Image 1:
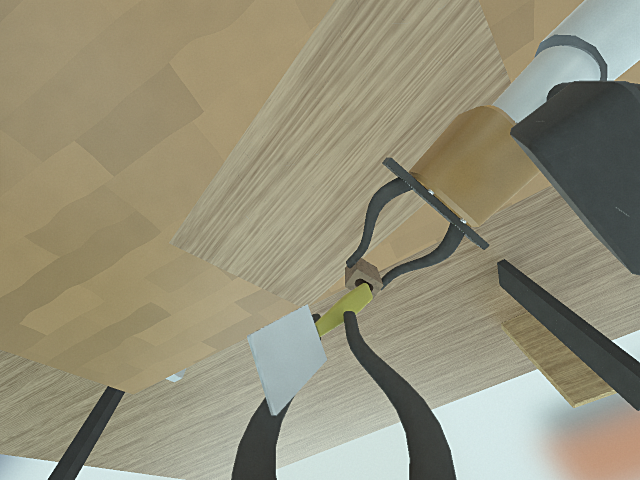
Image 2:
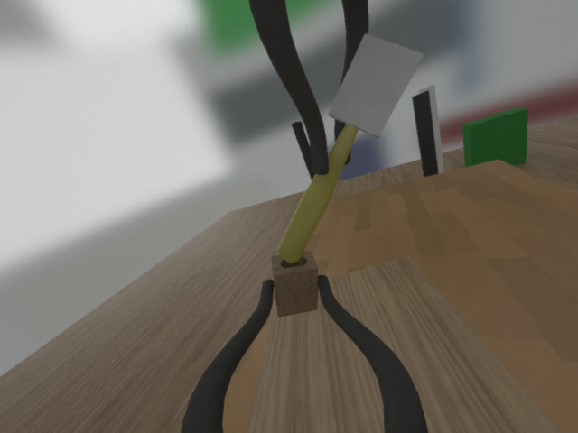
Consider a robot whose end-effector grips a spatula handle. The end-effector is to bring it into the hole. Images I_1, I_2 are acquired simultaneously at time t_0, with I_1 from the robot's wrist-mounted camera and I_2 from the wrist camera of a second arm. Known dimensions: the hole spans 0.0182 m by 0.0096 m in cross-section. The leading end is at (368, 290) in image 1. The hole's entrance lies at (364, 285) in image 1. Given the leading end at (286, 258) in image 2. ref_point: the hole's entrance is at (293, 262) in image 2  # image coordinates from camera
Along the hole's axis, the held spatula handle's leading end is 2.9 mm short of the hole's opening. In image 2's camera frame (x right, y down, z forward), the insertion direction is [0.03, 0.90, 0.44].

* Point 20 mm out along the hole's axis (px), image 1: (366, 297)
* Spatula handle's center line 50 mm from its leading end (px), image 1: (345, 308)
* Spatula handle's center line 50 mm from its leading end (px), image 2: (319, 192)
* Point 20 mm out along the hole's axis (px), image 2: (292, 237)
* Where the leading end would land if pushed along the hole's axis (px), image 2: (286, 262)
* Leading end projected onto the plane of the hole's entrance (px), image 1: (367, 289)
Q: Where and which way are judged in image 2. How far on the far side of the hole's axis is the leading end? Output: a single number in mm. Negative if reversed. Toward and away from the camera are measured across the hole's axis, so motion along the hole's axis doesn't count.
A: 1
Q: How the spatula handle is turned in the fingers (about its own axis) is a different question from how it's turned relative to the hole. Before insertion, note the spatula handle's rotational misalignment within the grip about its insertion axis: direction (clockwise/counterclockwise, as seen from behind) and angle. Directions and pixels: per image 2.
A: Counterclockwise, 19°
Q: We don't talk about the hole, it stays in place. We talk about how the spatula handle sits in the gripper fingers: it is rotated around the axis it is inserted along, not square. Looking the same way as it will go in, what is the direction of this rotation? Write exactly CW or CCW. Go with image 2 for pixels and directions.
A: CCW
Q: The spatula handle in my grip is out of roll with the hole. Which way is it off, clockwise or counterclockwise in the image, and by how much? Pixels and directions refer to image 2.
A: Clockwise, by 31°.
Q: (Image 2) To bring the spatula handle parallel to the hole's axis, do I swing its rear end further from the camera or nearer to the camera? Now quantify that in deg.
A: Nearer, 5°
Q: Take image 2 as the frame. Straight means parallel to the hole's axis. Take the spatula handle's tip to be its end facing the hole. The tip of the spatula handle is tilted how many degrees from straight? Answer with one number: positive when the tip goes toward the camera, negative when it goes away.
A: +5°
